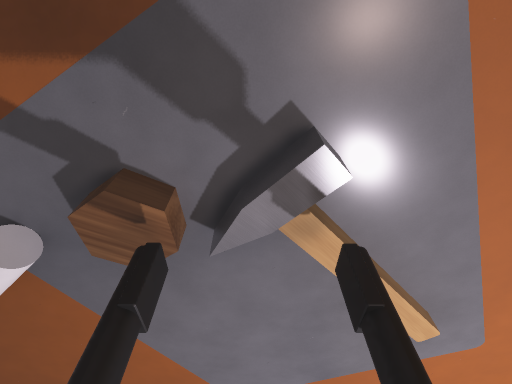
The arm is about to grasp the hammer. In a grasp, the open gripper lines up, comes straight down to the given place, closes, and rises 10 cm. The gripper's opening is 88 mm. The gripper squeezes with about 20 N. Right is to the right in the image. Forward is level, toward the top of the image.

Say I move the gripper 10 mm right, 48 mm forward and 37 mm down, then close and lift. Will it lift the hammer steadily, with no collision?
No

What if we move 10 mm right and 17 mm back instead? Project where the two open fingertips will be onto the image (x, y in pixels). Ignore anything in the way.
(190, 278) and (351, 278)
